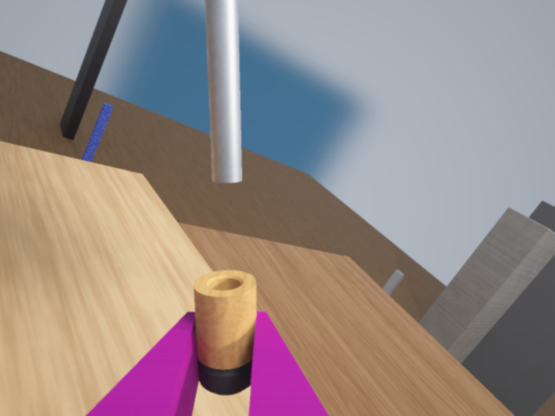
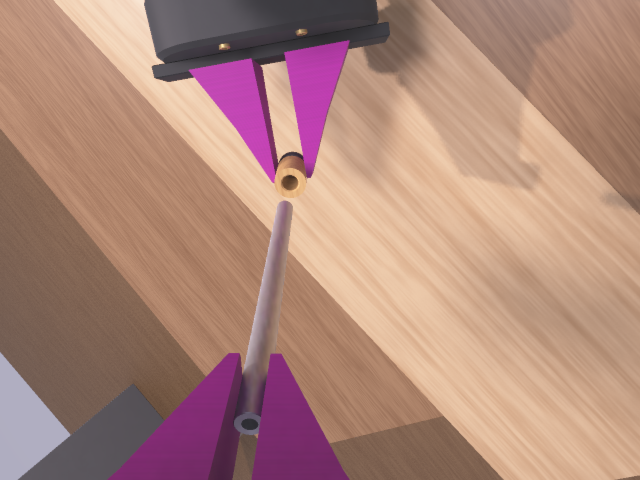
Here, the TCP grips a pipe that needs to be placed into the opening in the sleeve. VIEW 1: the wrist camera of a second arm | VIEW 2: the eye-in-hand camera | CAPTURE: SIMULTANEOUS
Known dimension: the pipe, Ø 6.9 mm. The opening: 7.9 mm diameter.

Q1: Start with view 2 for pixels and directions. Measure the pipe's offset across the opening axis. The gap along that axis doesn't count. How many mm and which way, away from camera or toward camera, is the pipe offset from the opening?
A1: 1.8 mm away from the camera.
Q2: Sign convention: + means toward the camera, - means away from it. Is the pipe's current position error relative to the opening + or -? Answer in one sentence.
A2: The error is -.
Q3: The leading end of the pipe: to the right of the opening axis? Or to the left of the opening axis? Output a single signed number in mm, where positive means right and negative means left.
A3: -0.6
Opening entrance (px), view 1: (225, 282)
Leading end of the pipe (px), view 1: (227, 180)
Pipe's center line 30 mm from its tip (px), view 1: (222, 42)
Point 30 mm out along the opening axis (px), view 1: (220, 160)
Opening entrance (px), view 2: (290, 183)
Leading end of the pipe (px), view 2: (285, 208)
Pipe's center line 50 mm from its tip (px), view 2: (274, 270)
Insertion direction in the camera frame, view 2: [0.00, -0.47, 0.88]
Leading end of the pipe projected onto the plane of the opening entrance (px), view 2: (288, 186)
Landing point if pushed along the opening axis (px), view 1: (230, 279)
